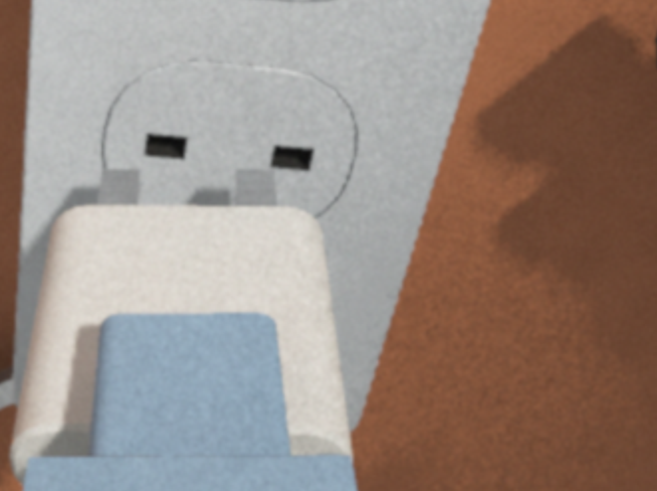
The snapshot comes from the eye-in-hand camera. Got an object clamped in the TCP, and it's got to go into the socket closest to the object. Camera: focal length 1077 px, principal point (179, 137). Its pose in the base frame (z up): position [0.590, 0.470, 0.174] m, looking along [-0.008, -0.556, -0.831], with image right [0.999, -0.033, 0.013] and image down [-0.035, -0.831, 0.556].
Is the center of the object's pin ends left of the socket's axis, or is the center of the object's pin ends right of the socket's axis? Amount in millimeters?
left, 7.2 mm

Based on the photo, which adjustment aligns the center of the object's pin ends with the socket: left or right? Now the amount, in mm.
right, 7.2 mm

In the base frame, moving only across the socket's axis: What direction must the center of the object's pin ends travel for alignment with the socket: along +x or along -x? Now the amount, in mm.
+x, 7.2 mm

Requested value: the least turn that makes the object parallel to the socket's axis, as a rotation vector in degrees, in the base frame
[-1, 2, 0]

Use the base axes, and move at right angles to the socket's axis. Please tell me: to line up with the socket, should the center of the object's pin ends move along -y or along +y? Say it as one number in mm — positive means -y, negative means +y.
+0.7

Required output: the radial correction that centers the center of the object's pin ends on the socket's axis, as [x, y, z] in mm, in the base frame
[7.2, -0.7, 0.0]

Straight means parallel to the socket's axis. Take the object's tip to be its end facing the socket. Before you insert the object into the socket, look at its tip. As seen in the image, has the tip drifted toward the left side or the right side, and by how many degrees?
The right side, 2 degrees

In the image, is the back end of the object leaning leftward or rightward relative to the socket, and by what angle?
Leftward, 2°

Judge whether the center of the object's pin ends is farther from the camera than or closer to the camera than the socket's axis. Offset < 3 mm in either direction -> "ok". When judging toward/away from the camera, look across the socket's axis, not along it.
ok

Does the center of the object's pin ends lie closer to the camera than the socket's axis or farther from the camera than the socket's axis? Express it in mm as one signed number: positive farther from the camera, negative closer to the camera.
-1.0

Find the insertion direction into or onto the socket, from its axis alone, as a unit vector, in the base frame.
[0.00, 0.00, -1.00]

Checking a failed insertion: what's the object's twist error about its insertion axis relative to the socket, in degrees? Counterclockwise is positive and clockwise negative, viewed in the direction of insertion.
7°
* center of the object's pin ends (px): (188, 177)
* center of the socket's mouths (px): (229, 152)
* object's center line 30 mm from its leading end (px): (184, 302)
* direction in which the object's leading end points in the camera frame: [0.02, -0.57, 0.82]
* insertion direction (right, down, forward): [-0.01, -0.56, 0.83]
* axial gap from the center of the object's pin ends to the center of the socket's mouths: 7.8 mm
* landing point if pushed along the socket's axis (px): (187, 150)
